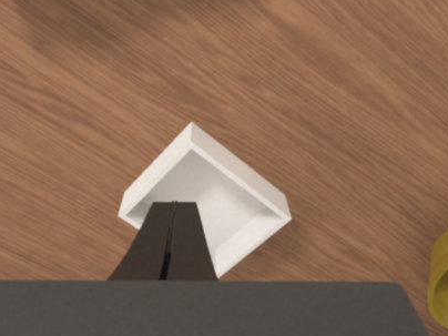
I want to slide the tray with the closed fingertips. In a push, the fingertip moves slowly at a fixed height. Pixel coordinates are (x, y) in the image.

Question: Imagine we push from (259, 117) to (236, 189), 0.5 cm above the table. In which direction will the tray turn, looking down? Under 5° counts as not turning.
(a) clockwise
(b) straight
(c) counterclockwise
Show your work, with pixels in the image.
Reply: In the image, it goes mostly down.
The center of mass is at (204, 201).
The push's line passes right of the center of mass.
Pushing down, right of the center of mass, turns it clockwise.
Answer: a
